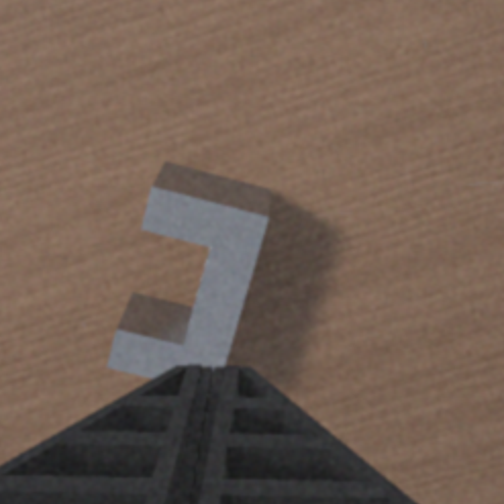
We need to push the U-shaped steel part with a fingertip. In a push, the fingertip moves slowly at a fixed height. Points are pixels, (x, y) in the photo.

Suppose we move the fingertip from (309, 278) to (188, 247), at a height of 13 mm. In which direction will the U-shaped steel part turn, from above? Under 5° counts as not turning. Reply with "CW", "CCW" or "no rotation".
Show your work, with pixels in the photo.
In the photo, it goes mostly left.
The center of mass is at (201, 279).
The push's line passes above the center of mass.
Pushing left, above the center of mass, turns it counterclockwise.
Answer: CCW
